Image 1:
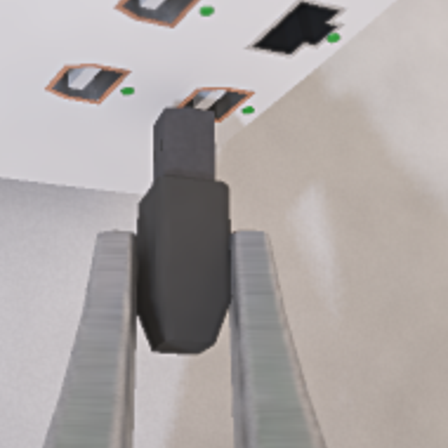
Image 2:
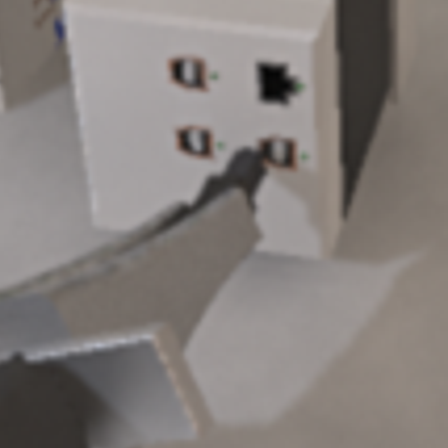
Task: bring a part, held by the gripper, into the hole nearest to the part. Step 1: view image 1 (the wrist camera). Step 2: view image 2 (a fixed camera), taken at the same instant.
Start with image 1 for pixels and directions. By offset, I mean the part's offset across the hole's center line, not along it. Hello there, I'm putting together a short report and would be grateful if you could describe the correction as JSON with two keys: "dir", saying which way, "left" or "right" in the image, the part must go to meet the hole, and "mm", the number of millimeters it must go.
{"dir": "right", "mm": 4.7}
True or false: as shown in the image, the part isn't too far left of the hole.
False
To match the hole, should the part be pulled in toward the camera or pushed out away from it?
Pushed out
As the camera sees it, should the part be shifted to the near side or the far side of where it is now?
the far side
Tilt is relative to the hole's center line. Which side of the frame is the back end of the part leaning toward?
Left
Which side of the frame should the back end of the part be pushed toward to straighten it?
Right
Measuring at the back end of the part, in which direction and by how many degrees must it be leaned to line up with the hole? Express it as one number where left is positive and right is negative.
-7°
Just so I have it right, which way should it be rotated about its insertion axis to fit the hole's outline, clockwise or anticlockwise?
Clockwise
